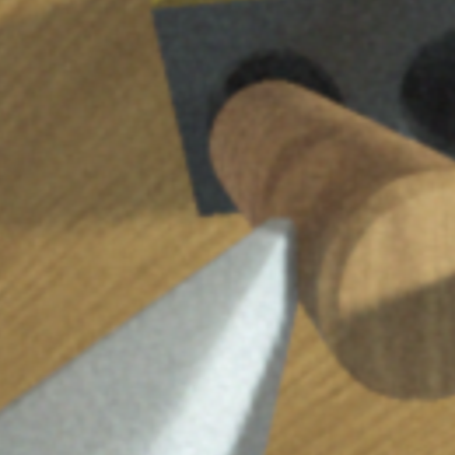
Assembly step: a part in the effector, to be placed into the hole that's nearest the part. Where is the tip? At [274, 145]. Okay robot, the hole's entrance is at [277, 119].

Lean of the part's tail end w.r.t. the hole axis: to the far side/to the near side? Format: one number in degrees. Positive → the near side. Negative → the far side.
15

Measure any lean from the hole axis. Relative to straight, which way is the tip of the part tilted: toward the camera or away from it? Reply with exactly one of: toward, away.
away

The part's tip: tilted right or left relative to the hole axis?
Left

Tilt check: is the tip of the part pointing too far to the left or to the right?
left

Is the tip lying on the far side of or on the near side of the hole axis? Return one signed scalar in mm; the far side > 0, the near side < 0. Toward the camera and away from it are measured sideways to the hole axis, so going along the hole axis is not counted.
2.1
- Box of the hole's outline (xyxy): [214, 57, 339, 177]
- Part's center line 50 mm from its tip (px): [325, 190]
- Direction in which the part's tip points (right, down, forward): [-0.33, -0.29, 0.90]

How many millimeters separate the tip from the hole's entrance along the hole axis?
Can't tell exactly at this size: roughly 0 to 17 mm. A closer look would settle it.
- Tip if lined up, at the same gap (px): [273, 136]
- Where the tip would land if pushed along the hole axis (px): [278, 128]
